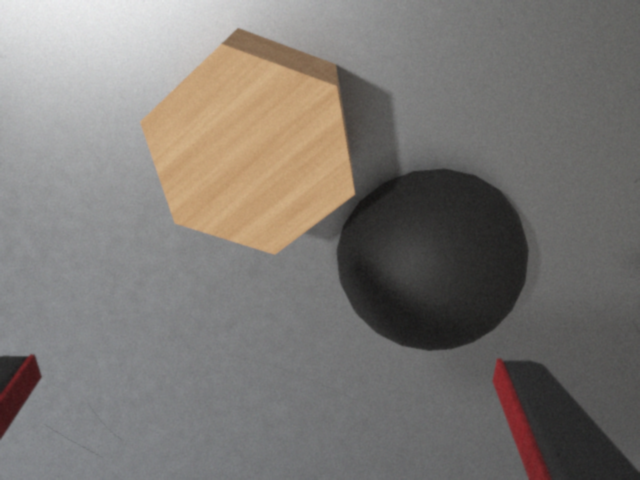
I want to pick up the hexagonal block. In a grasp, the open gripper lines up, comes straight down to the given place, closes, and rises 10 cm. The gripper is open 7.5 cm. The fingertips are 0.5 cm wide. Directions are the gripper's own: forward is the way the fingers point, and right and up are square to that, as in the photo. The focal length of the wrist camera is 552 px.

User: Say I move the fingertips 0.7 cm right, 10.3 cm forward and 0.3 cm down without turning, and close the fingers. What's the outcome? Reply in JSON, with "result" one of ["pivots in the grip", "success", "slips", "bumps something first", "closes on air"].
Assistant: {"result": "bumps something first"}
